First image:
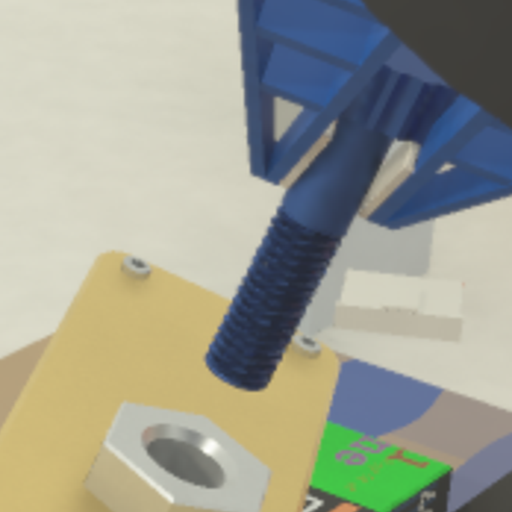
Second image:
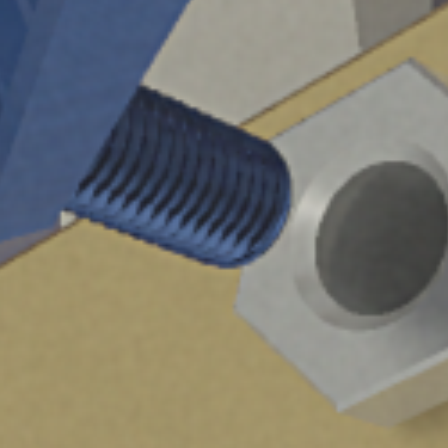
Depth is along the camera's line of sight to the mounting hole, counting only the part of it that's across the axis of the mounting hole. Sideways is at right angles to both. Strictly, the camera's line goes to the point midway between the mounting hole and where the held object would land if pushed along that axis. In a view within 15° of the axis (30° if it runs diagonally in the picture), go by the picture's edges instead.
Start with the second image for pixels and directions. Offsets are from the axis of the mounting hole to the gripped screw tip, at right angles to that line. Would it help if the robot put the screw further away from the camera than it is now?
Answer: No
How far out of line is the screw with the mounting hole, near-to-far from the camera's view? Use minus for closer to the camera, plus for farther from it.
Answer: +2 mm
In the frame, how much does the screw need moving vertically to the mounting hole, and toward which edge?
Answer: 1 mm, toward the top edge
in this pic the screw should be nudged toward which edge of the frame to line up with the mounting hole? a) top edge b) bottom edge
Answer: a
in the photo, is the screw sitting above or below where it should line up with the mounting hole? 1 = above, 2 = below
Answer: 2
